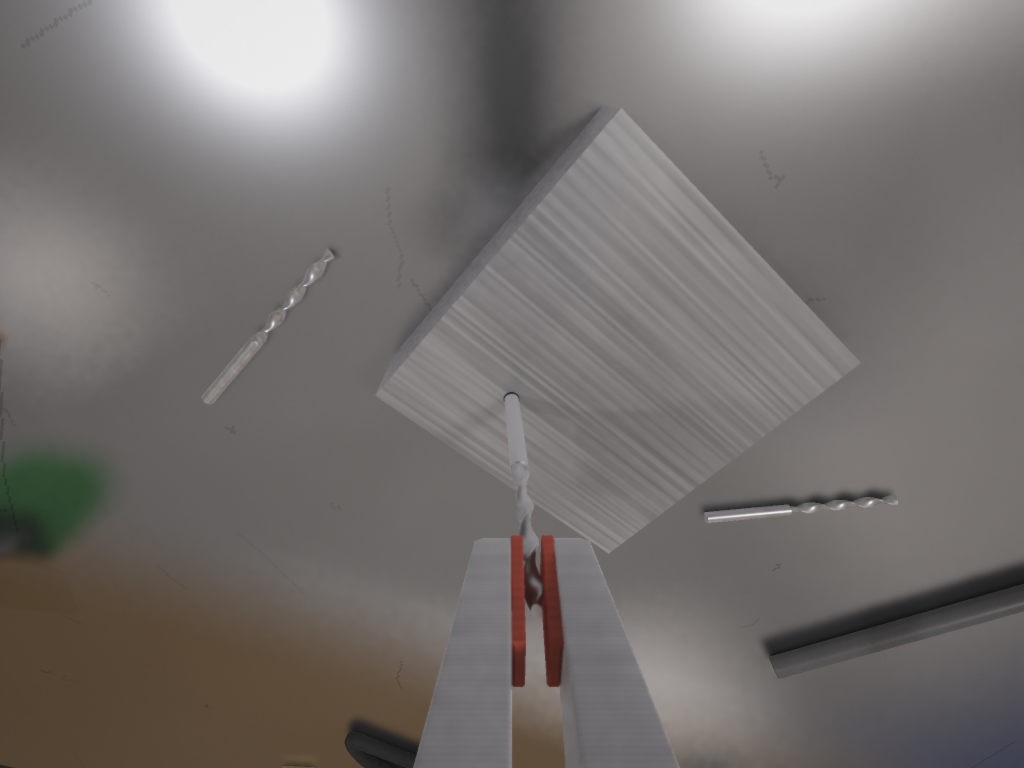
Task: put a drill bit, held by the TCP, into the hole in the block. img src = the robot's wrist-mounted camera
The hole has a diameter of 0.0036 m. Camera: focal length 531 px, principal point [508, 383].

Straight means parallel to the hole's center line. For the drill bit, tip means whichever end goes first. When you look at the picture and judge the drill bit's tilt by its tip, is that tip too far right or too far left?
The tip is too far left.
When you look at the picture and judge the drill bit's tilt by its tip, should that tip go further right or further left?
The tip should go further right.
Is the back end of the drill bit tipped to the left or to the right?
right
